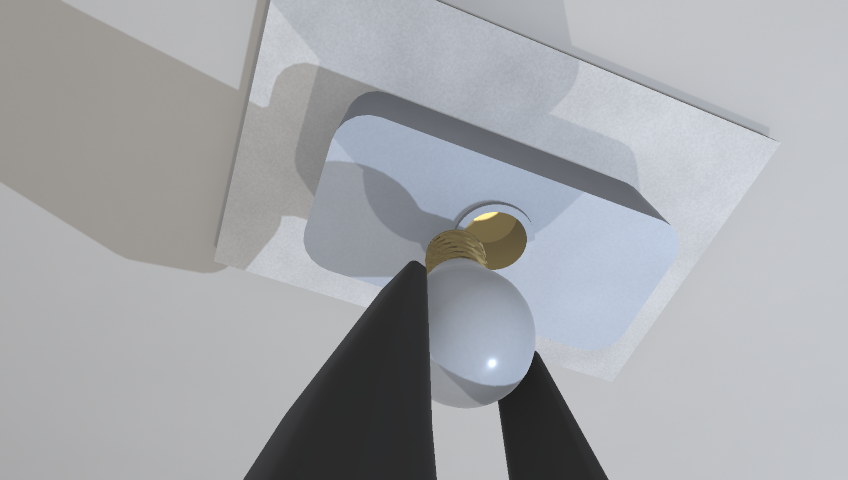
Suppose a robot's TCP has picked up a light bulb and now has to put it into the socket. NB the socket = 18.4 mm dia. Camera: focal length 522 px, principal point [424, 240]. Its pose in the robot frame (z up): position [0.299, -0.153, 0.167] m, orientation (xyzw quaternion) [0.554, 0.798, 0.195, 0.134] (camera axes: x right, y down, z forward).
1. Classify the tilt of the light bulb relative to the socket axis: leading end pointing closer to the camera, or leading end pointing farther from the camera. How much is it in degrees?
0.0°
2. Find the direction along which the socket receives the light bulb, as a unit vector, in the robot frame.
[0.00, 0.00, -1.00]
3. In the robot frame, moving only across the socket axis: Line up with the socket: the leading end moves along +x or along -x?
-x
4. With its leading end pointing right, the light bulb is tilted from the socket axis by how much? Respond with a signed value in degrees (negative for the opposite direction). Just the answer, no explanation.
-0.1
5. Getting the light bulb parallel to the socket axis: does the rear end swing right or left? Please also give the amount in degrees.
Left, 0.1°
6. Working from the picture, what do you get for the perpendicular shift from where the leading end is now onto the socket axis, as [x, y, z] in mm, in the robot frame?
[-6.9, 9.2, 0.0]
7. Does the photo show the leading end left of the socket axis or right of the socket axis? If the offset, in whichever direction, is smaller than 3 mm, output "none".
Left
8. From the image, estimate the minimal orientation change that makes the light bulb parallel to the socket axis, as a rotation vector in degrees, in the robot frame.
[0, 0, 0]
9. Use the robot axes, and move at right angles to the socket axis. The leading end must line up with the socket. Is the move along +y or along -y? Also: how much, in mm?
+y, 9.2 mm
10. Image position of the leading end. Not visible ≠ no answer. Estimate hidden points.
[454, 254]
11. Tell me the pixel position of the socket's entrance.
[494, 241]
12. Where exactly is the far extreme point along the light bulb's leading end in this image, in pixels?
[459, 277]
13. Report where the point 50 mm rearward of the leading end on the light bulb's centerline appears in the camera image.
[469, 378]
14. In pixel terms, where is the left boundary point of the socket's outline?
[461, 247]
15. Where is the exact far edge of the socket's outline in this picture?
[498, 269]
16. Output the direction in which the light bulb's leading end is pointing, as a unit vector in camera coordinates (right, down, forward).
[0.00, -0.46, 0.89]
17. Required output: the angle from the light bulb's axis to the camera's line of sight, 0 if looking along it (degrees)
29.2°
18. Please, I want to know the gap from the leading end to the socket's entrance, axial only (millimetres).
1.6 mm
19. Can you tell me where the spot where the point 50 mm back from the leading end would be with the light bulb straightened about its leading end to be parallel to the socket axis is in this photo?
[468, 378]
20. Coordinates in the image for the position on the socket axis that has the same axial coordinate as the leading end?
[494, 244]
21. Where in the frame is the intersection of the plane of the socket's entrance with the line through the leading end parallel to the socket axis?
[454, 252]
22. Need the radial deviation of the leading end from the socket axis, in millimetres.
11.5 mm
